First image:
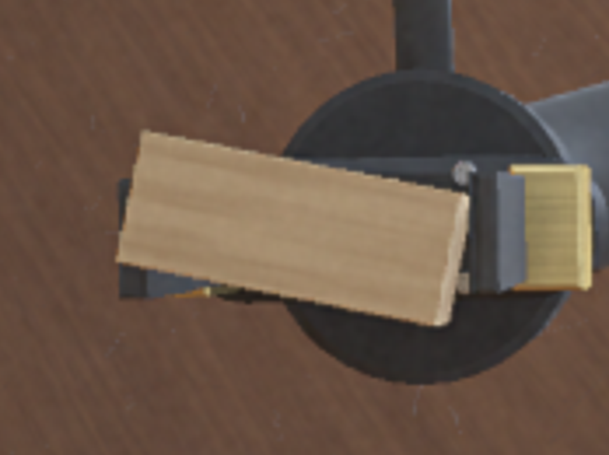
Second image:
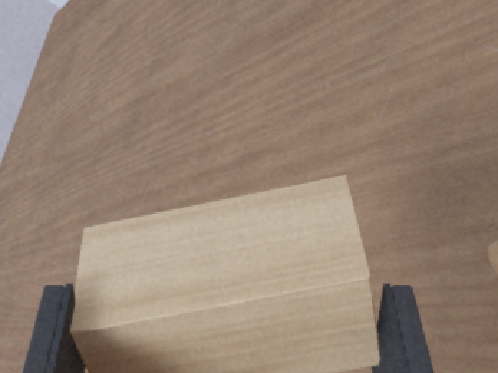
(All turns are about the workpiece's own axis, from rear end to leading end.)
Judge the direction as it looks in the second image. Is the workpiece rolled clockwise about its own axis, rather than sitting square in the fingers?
no
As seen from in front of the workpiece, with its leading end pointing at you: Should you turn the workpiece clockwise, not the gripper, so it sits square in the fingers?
no
